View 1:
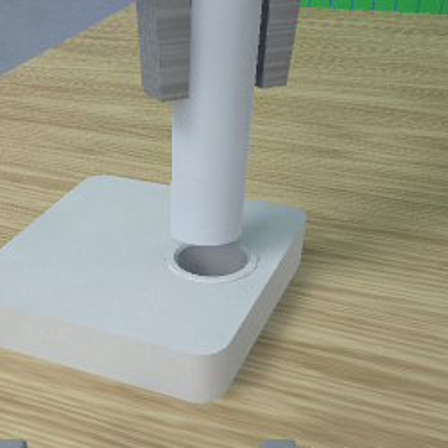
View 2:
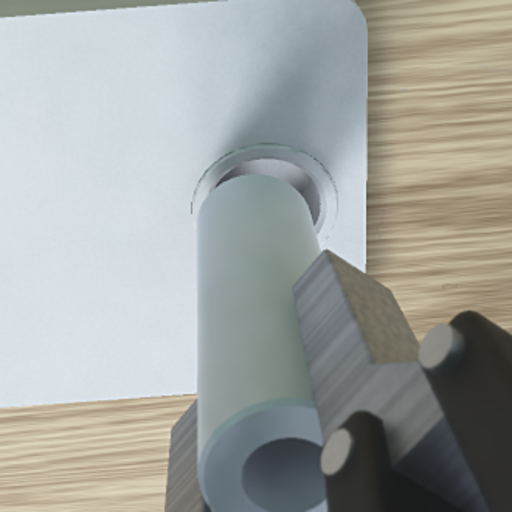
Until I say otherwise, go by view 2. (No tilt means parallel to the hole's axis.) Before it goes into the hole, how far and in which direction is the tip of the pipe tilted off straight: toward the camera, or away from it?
5° away from the camera

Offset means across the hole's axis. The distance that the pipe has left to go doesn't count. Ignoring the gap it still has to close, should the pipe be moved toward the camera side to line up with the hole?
No

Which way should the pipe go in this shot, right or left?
It should go right.

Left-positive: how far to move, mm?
-2.7 mm

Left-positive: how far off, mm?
2.7 mm
